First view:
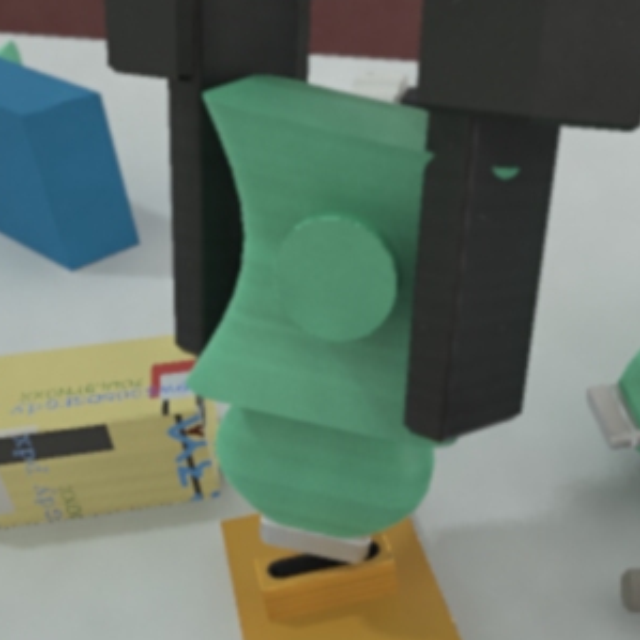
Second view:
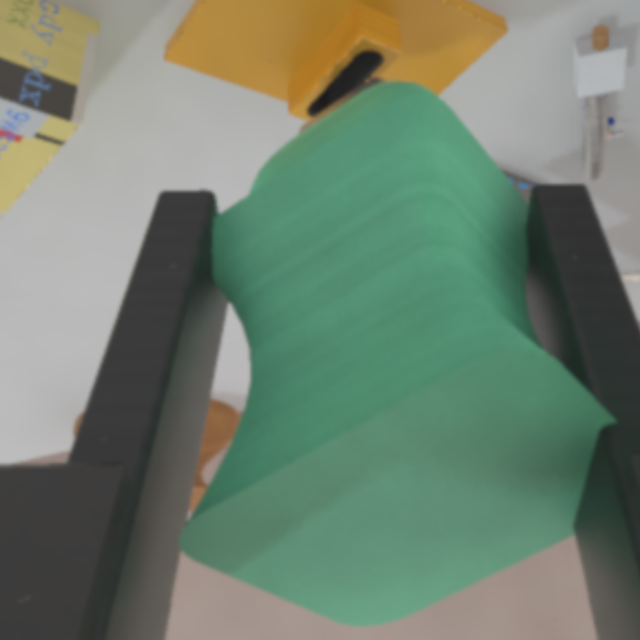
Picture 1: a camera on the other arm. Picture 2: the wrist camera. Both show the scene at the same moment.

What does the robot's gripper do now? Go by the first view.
Swing the grasped piece's back end 15° to the left and 8° toward the viewer, pivoting on its tip. Roll it 23° anticlockwise, as seen from its back end. Shift the grasped piece 1.8 mm to the right and 0.8 mm away from the viewer. Then push it straight in.

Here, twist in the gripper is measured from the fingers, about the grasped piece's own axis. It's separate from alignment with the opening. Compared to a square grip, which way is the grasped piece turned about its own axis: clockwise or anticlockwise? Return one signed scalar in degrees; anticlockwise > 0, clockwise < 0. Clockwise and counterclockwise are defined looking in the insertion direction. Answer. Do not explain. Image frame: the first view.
34

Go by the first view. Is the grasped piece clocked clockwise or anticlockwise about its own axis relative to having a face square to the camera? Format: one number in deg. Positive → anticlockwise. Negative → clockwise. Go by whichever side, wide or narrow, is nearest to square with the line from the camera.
-7

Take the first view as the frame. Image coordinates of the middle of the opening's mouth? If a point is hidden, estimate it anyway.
(324, 559)

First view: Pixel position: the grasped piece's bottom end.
(312, 548)

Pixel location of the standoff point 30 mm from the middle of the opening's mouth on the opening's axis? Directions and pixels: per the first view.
(304, 439)

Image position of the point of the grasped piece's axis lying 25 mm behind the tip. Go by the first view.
(329, 436)

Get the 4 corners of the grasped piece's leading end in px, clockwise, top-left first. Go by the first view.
(265, 532), (364, 553), (360, 564), (260, 542)

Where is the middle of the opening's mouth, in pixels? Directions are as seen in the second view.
(344, 86)

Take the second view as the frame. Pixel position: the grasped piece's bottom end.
(342, 108)

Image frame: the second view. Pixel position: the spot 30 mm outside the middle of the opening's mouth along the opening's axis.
(356, 216)

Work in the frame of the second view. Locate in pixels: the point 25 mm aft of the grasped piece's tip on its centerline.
(361, 190)

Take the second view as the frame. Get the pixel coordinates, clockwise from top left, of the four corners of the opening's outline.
(364, 49), (384, 58), (325, 119), (306, 112)

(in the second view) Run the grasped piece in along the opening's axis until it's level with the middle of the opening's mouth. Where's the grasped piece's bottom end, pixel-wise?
(341, 92)

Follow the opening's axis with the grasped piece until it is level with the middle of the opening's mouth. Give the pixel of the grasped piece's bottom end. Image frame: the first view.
(315, 563)
